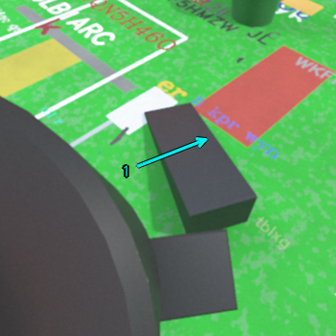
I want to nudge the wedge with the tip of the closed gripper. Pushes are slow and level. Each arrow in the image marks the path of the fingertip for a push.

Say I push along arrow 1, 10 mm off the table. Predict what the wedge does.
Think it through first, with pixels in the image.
The push goes from [138, 166] to [205, 139].
In the image, it goes mostly right.
The center of mass is at [197, 169].
The push's line passes above the center of mass.
Pushing right, above the center of mass, turns it clockwise.
Answer: It slides, and turns clockwise by about 45° (seen from above).
